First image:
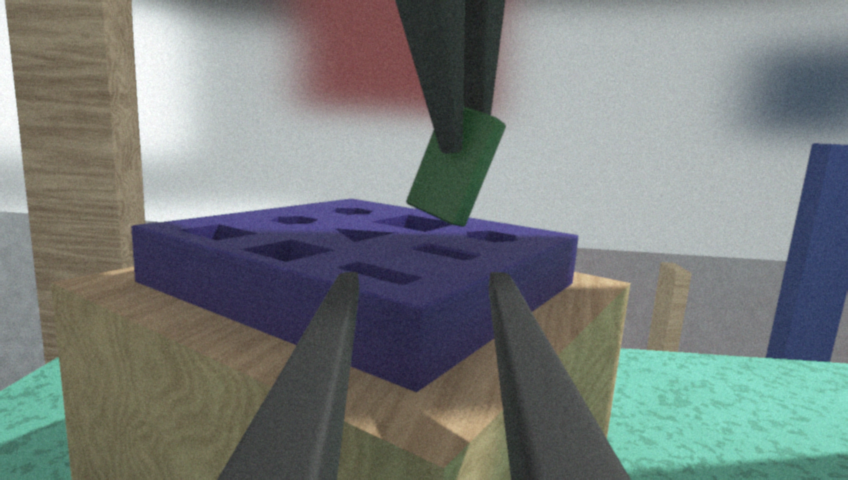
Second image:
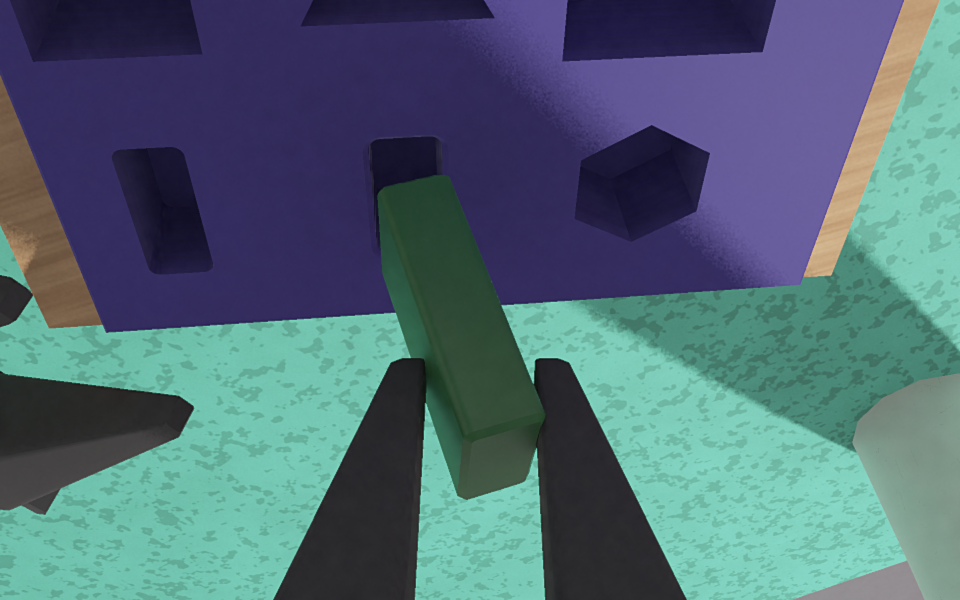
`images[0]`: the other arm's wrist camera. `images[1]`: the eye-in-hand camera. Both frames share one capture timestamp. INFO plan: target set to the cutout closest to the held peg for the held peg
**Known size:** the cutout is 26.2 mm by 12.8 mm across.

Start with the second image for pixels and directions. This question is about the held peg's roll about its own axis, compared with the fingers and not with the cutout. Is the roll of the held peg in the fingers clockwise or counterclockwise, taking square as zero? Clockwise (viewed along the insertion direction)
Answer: Clockwise
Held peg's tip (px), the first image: (434, 215)
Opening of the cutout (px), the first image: (444, 251)
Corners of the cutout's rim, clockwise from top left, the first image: (409, 248), (426, 243), (480, 254), (465, 260)
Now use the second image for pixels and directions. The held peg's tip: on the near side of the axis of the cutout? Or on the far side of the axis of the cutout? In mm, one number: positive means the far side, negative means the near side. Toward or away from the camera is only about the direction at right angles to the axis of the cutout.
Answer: -6
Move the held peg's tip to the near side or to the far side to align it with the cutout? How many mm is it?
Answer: 6 mm to the far side
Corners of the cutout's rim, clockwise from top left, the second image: (367, 143), (442, 139), (444, 251), (377, 255)
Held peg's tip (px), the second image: (412, 224)
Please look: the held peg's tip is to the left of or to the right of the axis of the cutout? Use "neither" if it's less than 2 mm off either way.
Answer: neither
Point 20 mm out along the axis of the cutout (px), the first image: (448, 202)
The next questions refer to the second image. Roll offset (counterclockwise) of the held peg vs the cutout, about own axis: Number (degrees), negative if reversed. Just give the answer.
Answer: 0
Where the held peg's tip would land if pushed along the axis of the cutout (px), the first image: (432, 248)
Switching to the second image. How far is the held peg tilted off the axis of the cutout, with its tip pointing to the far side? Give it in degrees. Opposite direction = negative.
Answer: -14
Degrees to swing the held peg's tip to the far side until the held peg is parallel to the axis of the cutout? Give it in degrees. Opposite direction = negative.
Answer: 14
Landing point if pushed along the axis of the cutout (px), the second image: (408, 173)
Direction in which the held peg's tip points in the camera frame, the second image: [-0.32, -0.82, 0.48]
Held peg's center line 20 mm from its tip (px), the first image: (452, 169)
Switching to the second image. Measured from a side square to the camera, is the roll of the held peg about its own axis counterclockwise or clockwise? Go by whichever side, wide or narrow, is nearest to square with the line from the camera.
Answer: Clockwise
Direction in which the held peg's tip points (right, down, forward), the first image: [-0.37, 0.92, 0.14]
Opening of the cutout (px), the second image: (408, 200)
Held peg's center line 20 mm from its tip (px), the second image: (449, 324)
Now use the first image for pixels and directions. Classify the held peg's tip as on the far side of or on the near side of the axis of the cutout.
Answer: Far side
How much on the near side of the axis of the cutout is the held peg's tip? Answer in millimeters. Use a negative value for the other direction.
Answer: -3
